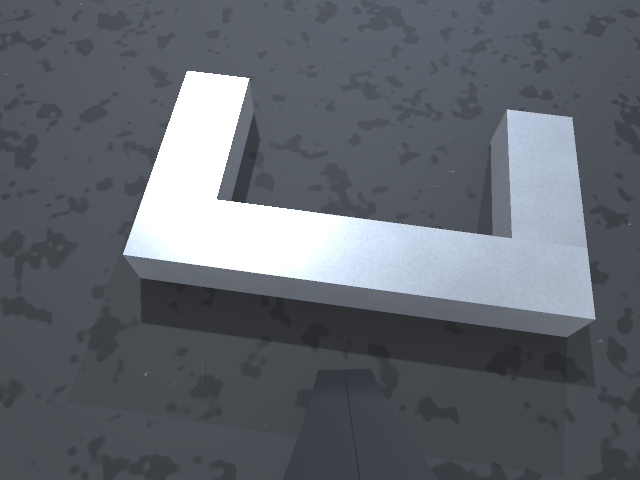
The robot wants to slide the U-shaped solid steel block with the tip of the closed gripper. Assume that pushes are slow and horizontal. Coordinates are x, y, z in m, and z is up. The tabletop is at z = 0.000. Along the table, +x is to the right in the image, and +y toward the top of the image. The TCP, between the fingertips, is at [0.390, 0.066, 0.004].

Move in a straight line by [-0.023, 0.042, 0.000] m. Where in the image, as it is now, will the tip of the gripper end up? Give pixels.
[262, 235]

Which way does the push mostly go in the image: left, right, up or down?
up

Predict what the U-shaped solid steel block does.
It slides, and turns clockwise by about 15° (seen from above).

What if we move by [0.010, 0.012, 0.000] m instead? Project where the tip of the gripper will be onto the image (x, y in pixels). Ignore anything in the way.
[379, 334]

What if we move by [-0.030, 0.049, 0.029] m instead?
[226, 156]

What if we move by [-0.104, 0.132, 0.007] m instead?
[51, 2]
